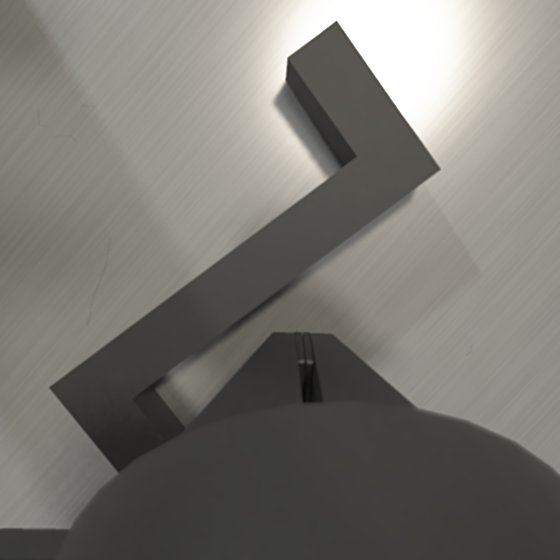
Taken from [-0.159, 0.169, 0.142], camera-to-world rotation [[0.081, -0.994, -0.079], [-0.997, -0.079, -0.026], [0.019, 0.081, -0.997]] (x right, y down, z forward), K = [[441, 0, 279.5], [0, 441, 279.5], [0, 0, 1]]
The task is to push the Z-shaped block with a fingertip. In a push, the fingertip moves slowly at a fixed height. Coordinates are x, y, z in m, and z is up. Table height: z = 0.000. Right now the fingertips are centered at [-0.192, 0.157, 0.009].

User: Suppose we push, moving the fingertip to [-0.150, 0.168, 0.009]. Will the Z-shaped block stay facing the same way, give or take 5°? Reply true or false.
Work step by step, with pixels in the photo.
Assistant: The push goes from [300, 352] to [274, 214].
In the photo, it goes mostly up.
The center of mass is at [244, 277].
The push's line passes right of the center of mass.
Pushing up, right of the center of mass, turns it counterclockwise.
Answer: false

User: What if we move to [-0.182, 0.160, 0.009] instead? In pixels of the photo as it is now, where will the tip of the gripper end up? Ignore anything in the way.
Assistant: [294, 322]

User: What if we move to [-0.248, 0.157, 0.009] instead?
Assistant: [286, 525]

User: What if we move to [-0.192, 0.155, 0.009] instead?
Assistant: [308, 353]

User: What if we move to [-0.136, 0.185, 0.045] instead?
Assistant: [204, 131]

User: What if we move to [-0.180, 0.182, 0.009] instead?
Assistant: [223, 310]
